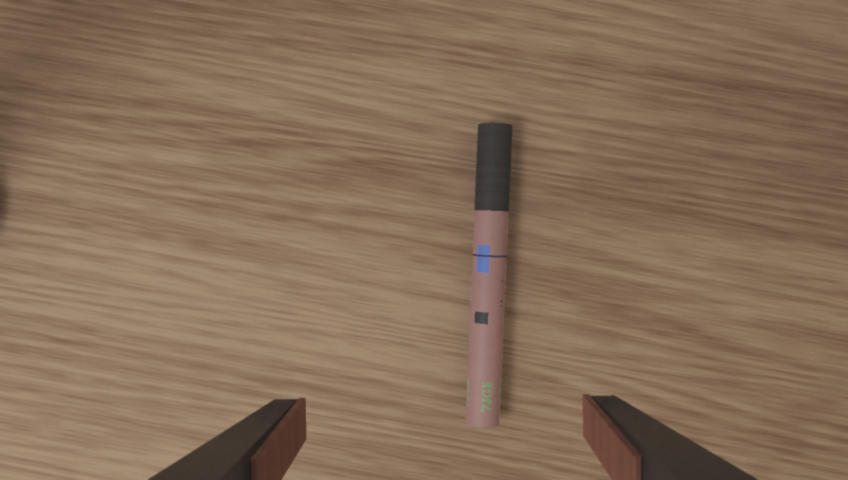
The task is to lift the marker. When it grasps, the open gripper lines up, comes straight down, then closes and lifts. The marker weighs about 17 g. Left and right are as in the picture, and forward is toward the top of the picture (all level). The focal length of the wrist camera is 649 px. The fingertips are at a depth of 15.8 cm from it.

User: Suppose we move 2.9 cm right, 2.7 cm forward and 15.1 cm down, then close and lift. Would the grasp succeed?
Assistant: Yes

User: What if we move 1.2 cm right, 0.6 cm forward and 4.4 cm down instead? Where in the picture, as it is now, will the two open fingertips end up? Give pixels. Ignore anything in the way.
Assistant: (374, 357) and (591, 354)

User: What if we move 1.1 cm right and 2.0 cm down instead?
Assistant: (359, 396) and (605, 393)

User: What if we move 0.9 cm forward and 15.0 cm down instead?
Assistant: (371, 303) and (512, 301)

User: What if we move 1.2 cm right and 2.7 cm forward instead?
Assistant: (353, 308) and (631, 304)

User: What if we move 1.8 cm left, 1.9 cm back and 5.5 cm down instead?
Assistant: (287, 424) and (490, 422)

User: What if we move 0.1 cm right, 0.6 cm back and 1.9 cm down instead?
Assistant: (325, 420) and (571, 417)

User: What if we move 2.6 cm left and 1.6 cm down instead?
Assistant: (222, 398) and (471, 395)
